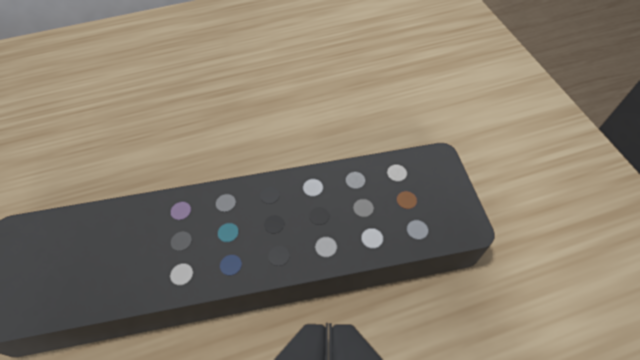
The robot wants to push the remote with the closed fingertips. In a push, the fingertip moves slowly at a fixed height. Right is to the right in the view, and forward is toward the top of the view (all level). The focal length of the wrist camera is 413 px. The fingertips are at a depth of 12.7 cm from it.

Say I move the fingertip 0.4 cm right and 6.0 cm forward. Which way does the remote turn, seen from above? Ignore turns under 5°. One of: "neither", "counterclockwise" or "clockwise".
counterclockwise

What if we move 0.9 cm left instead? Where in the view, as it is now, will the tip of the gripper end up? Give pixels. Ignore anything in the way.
(298, 342)
